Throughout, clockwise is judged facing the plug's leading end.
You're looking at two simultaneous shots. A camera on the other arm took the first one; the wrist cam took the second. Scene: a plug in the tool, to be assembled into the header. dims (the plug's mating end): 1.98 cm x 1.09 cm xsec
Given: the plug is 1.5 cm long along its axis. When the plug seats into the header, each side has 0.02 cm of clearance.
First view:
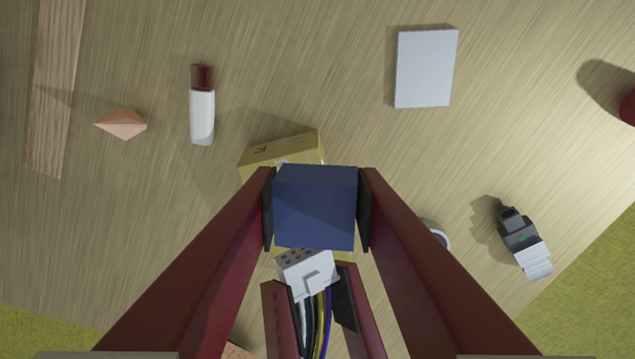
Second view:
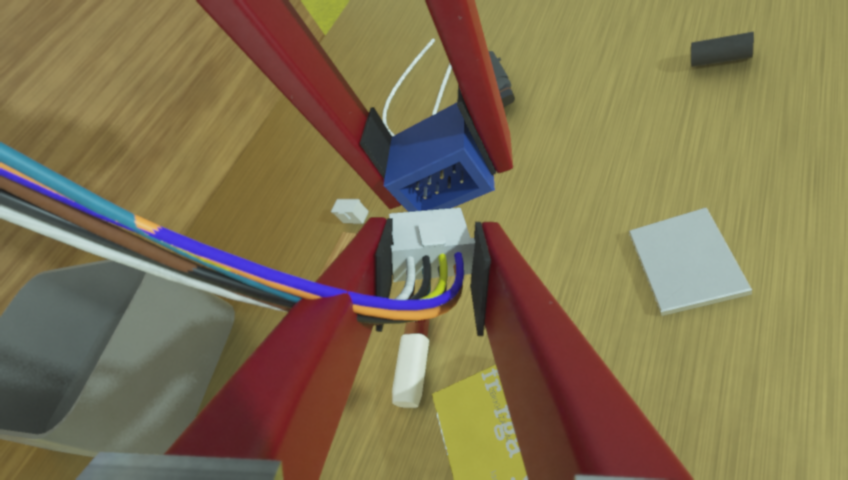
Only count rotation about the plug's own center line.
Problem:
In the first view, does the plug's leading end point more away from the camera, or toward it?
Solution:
toward
